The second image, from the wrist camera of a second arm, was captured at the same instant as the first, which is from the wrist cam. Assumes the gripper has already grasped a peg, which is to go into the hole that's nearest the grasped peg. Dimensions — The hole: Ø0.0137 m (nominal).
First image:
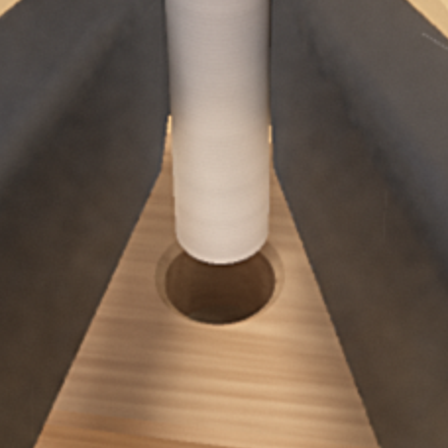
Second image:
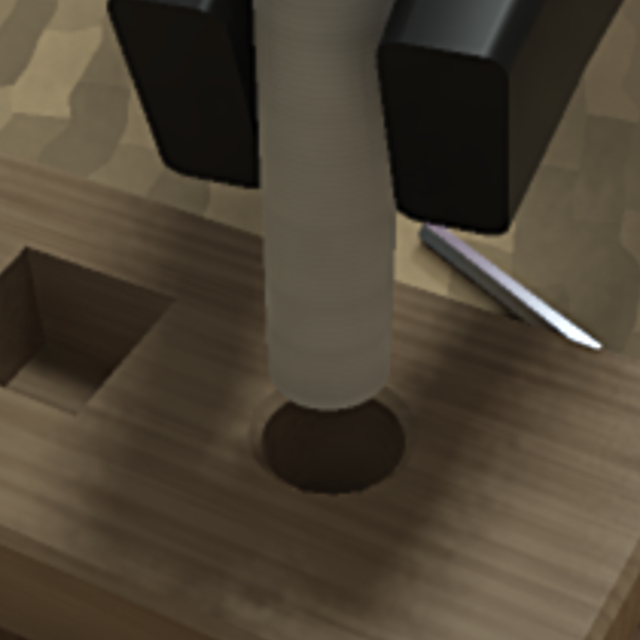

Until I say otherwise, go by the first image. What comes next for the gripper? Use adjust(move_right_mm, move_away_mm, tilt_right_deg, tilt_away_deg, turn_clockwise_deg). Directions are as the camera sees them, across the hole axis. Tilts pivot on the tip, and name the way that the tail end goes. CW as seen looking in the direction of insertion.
adjust(-0.4, 0.0, 0, 0, 0)
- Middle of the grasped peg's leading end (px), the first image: (222, 228)
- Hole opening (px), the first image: (220, 274)
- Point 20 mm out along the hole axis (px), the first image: (217, 156)
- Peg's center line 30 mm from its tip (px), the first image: (218, 30)
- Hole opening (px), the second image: (332, 432)
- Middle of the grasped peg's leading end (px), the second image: (329, 366)
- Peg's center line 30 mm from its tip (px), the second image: (329, 70)
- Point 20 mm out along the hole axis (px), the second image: (333, 265)
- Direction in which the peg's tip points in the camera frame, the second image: [0.06, 0.60, 0.80]
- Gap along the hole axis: 8.3 mm
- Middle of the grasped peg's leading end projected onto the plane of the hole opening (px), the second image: (329, 431)
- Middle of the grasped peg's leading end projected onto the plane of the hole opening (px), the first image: (223, 274)

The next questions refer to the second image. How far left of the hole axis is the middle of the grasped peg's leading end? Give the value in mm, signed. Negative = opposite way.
0.4

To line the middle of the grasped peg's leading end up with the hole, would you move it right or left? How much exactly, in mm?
Right, 0.4 mm
